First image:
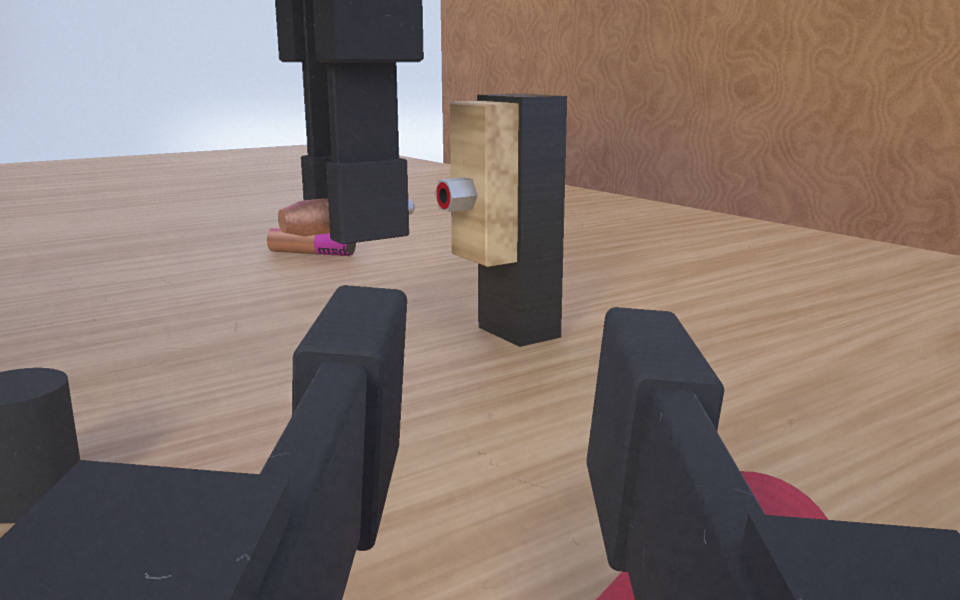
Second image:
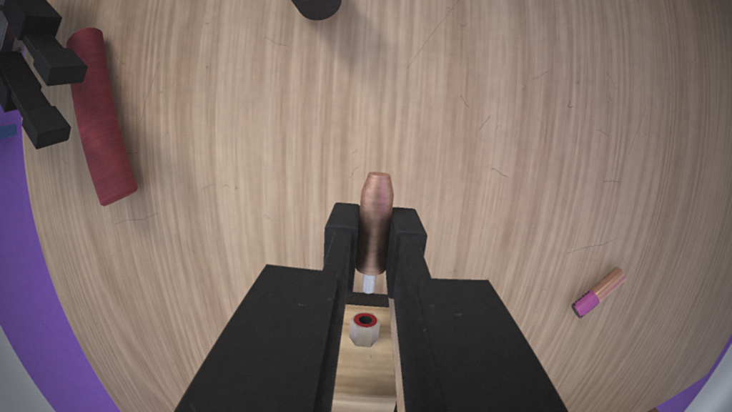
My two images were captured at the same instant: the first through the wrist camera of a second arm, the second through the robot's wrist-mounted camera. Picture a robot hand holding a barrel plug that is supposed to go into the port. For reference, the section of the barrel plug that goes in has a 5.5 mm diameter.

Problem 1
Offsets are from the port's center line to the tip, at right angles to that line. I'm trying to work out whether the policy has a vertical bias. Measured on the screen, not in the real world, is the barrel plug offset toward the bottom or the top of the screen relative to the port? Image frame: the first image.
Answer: Bottom
